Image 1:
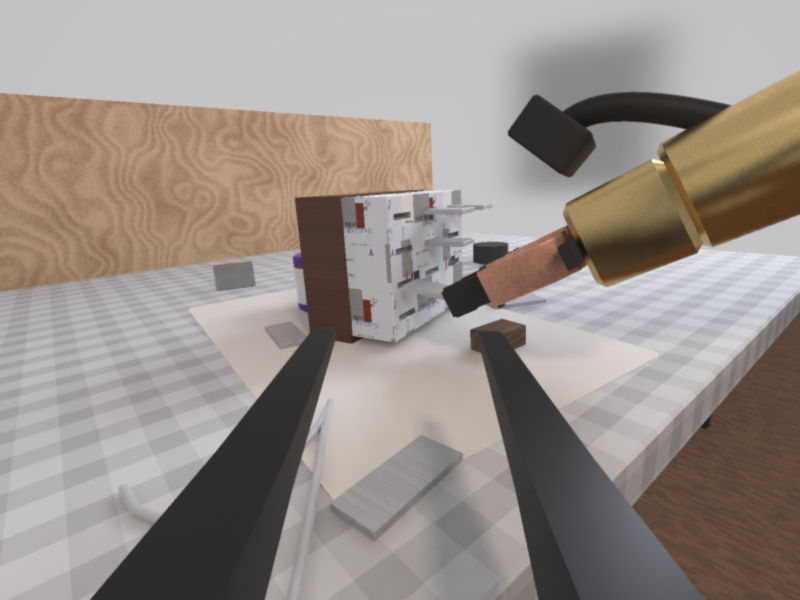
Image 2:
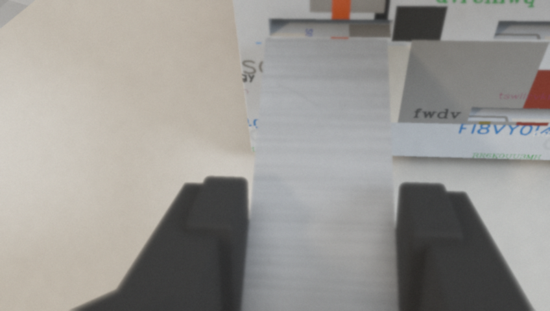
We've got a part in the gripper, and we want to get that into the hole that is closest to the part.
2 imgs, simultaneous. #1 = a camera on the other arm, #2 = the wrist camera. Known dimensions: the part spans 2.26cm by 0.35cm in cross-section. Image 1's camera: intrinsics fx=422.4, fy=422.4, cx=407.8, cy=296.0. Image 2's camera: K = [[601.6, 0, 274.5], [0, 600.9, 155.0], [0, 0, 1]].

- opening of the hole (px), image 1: (405, 282)
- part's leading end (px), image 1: (410, 283)
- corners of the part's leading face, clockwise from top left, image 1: (402, 285), (417, 278), (417, 282), (402, 290)
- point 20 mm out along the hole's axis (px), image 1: (430, 284)
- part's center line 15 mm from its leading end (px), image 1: (428, 288)
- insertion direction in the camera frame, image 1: [-0.87, -0.09, 0.49]
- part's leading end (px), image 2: (325, 44)
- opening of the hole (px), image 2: (330, 28)
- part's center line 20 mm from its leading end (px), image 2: (323, 134)
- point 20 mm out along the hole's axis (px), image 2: (328, 105)
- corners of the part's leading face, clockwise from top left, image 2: (265, 37), (387, 38), (385, 50), (267, 49)
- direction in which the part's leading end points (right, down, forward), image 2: [0.06, -0.87, 0.49]
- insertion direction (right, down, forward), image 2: [0.07, -0.79, 0.61]
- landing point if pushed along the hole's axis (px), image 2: (326, 30)
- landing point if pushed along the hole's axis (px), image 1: (405, 283)
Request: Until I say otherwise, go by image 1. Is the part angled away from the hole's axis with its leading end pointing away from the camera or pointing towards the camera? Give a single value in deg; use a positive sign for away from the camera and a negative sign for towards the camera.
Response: -2
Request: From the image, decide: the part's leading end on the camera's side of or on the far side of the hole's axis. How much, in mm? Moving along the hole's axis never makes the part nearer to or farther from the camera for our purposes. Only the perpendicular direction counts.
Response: 0.5 mm to the camera's side
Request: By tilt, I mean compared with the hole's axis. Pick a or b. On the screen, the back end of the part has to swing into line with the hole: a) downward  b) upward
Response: b
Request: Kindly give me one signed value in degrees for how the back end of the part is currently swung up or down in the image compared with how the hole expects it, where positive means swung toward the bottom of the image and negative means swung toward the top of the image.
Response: +8°
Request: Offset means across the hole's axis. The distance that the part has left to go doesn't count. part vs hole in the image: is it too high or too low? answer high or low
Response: low
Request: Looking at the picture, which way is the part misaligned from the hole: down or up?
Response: Down
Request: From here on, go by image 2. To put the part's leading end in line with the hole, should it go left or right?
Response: right
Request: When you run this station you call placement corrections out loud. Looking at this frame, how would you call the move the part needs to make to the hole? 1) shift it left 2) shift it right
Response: 2
